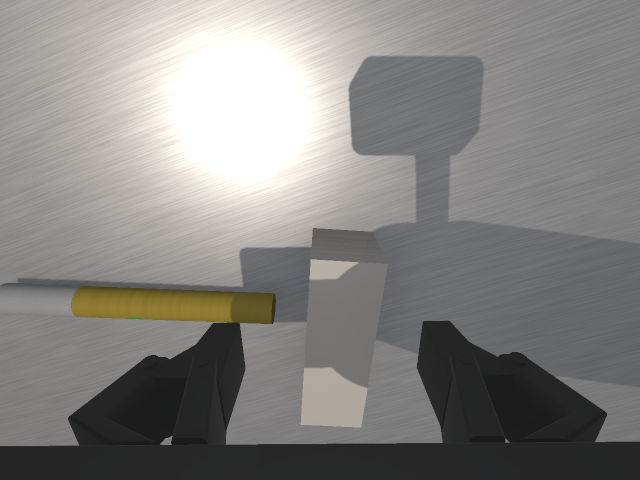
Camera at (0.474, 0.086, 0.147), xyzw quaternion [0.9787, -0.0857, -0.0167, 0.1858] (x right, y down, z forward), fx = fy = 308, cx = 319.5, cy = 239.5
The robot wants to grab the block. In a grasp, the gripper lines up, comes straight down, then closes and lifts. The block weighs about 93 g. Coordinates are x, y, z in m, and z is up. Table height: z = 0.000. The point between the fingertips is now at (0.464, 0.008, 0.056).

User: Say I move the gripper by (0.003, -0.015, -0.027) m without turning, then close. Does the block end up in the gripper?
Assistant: Yes
